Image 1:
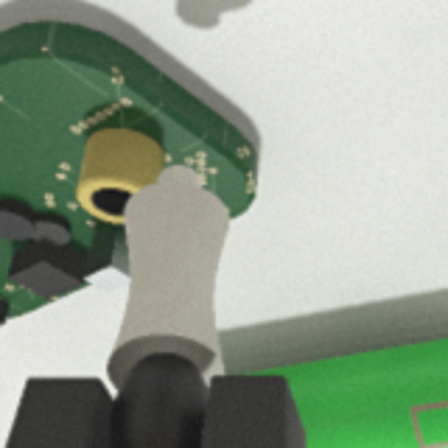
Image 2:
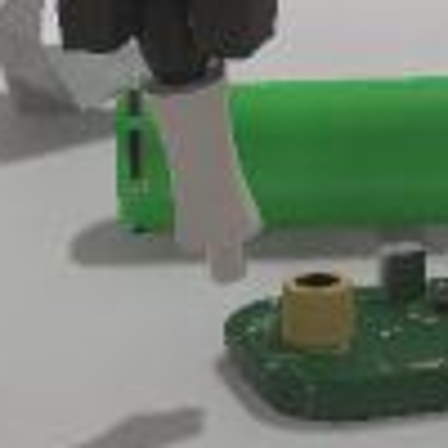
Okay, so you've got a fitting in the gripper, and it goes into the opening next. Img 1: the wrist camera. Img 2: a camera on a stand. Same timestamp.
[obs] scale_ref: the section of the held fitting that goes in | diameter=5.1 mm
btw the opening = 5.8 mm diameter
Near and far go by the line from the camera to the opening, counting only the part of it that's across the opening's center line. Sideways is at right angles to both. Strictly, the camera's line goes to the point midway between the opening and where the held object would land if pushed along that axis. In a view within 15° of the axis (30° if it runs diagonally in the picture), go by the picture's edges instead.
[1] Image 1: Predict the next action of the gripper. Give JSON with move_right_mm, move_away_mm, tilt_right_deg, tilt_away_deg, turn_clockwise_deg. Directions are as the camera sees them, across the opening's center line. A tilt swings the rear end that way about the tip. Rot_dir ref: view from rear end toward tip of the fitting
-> {"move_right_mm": -6.9, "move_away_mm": 10.4, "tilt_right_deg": -3, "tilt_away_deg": 13, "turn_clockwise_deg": 0}
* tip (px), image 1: (180, 181)
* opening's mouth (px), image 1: (116, 202)
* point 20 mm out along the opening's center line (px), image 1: (90, 340)
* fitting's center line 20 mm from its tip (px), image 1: (171, 303)
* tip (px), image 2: (229, 275)
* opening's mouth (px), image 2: (317, 281)
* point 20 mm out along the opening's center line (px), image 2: (314, 138)
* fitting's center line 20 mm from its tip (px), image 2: (198, 142)
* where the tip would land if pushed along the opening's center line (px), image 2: (229, 292)
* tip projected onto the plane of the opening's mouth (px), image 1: (182, 165)
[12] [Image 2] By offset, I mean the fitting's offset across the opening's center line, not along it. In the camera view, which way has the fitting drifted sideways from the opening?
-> To the left
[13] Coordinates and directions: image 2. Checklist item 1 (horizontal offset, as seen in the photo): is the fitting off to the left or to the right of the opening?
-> Left
